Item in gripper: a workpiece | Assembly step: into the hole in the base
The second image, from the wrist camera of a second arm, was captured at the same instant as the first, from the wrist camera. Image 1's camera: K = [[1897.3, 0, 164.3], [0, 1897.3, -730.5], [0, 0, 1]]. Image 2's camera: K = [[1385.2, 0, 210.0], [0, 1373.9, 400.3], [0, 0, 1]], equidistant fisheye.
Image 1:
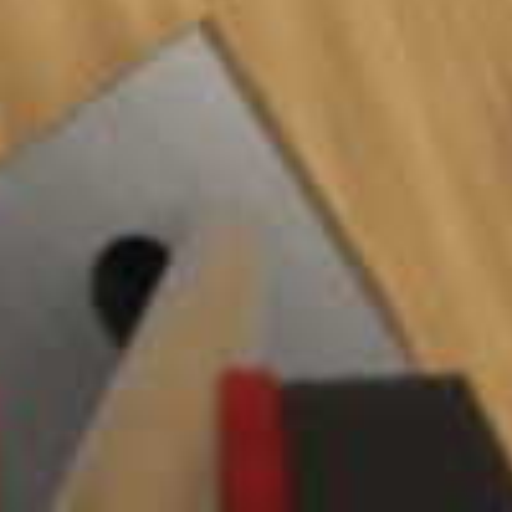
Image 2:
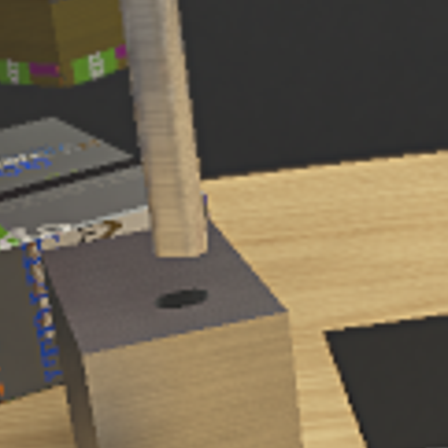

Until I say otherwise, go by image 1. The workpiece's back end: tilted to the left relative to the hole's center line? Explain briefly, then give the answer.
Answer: Tip at (226, 263)
50 mm back along its center line: (164, 473)
If it were straight, that would be at (203, 469)
The difference has a component of 38.6 px to the left
At about 26.7 px/mm, that's 38.6 / 26.7 = 1.4 mm
Its back end leans asin(1.4 / 50) = 2° that way, so its tip points to the right
Answer: yes

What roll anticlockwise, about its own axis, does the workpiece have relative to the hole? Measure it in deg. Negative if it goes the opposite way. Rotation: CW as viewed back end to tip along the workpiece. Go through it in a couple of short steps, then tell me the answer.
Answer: Across its tip, its midline runs from (183, 264) to (270, 263)
Matched to the hole, that would run from (190, 290) to (262, 237)
So it's rolled about 32° clockwise
Answer: -32

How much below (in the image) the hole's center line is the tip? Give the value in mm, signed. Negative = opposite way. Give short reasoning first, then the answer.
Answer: Tip at (226, 263), hole at (143, 299)
Gap along the axis ≈ 9.6 mm
Pushed straight in, it lands at (229, 241)
Its miss has a component of 58.2 px toward the top of the picture
Scale that way ≈ 16.78 px/mm
Offset = 58.2 / 16.78 = 3.5 mm
Answer: -3.5

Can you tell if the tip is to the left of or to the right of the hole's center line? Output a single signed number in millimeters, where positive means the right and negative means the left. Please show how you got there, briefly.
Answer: Tip at (226, 263), hole at (143, 299)
Gap along the axis ≈ 9.6 mm
Pushed straight in, it lands at (229, 241)
Its miss has a component of 86.1 px to the right
Scale that way ≈ 14.98 px/mm
Offset = 86.1 / 14.98 = 5.7 mm
Answer: 5.7

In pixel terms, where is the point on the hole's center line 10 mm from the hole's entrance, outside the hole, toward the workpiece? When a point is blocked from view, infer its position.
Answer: (133, 327)

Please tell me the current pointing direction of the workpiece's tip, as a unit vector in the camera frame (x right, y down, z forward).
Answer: [0.08, 0.33, 0.94]

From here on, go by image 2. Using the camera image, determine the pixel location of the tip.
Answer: (181, 250)

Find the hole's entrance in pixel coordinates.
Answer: (181, 298)

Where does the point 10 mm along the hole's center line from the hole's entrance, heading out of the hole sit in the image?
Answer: (172, 233)

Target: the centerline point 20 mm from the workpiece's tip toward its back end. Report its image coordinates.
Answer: (162, 107)

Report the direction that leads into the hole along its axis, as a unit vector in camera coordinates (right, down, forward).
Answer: [0.12, 0.89, 0.44]

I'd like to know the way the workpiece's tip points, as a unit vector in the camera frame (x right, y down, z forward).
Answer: [0.12, 0.90, 0.42]

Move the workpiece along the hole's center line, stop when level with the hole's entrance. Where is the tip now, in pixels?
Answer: (190, 315)

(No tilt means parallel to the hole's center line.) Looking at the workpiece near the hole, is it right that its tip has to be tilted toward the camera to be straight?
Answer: No

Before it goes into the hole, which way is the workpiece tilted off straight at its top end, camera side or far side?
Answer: Far side

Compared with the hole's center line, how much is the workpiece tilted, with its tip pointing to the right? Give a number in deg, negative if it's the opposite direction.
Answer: -1
